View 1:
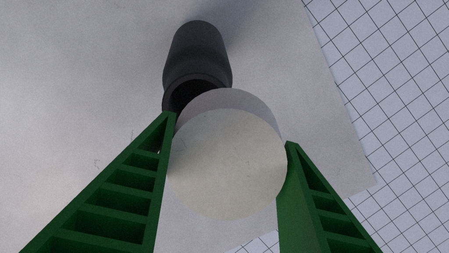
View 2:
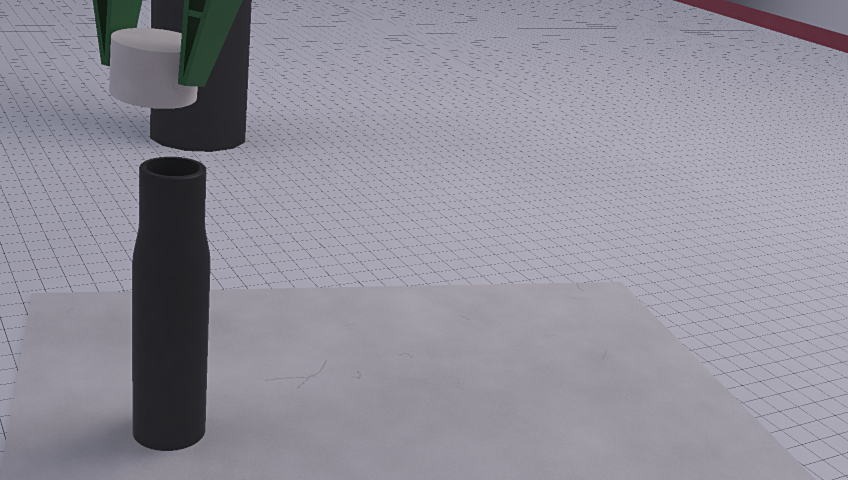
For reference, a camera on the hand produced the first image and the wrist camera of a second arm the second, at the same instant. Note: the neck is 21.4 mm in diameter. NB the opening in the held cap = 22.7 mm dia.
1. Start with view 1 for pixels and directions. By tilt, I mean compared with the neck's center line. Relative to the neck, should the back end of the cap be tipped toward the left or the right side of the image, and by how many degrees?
Toward the right side, 3 degrees
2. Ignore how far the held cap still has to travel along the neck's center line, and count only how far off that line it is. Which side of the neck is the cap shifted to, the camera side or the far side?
The far side, 1.9 mm.
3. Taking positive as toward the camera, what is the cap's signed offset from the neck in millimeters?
-1.9 mm
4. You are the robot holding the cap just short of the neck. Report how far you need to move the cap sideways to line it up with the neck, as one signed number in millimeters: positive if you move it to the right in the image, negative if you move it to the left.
-7.5 mm
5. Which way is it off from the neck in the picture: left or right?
Right
